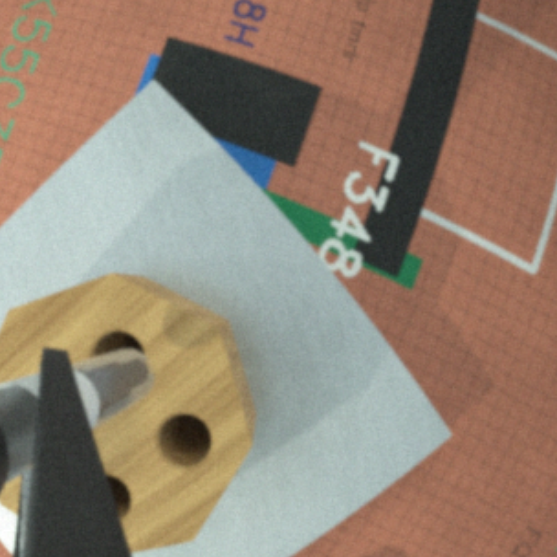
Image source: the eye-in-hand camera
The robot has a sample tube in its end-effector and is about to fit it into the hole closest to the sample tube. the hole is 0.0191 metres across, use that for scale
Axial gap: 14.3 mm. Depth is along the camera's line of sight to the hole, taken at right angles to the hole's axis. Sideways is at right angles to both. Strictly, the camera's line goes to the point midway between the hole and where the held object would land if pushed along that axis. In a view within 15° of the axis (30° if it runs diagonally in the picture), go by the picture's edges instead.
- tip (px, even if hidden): (128, 375)
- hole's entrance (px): (118, 358)
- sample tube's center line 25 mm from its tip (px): (105, 386)
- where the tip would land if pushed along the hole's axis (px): (137, 370)
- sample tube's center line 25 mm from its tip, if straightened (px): (108, 387)

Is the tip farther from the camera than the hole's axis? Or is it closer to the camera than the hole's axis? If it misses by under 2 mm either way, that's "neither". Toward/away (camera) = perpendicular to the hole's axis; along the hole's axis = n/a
closer

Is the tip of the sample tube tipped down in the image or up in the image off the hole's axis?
down

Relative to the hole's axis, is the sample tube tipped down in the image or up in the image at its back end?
up

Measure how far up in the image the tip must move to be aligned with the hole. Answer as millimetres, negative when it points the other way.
+7

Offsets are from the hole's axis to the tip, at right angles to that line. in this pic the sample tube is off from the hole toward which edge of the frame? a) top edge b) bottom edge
b
